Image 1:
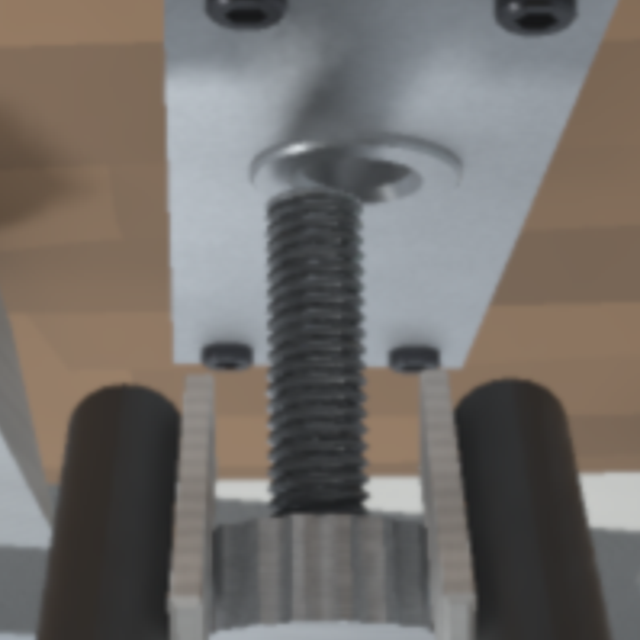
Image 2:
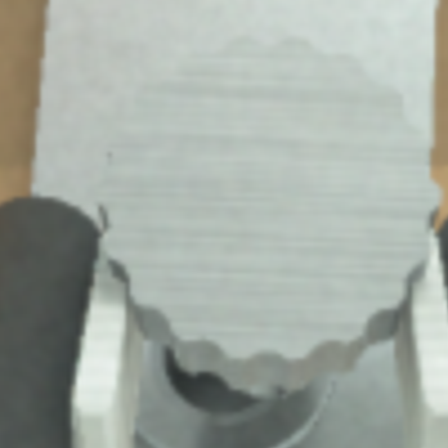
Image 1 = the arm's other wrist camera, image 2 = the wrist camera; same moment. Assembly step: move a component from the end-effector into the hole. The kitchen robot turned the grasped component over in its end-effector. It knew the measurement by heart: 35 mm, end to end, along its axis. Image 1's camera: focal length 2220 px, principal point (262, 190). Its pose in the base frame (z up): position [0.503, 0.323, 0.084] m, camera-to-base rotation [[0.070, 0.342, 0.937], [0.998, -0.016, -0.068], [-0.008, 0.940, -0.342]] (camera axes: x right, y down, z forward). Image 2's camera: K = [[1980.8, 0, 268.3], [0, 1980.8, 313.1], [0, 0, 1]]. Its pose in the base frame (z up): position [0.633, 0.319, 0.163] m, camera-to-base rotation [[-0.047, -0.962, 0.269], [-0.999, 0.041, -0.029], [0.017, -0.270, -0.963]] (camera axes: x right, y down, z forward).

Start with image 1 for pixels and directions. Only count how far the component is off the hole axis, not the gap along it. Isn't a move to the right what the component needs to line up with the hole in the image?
Yes
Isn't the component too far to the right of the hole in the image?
No
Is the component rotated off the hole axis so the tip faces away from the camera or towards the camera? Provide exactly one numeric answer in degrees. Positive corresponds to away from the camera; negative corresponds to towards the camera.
0
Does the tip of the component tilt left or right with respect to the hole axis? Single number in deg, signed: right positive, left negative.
-1
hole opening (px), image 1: (355, 182)
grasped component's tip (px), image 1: (313, 203)
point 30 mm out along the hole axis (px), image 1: (358, 556)
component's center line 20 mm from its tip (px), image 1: (317, 448)
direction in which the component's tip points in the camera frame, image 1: [-0.01, -0.94, 0.35]
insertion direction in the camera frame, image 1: [0.01, -0.94, 0.34]
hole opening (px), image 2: (222, 353)
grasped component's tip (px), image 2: (268, 347)
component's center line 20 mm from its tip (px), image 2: (268, 269)
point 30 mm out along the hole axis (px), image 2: (219, 225)
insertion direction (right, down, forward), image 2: [-0.02, 0.27, 0.96]
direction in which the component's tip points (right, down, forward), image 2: [0.00, 0.26, 0.96]
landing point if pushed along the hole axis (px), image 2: (268, 353)
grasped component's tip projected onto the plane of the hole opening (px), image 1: (313, 182)
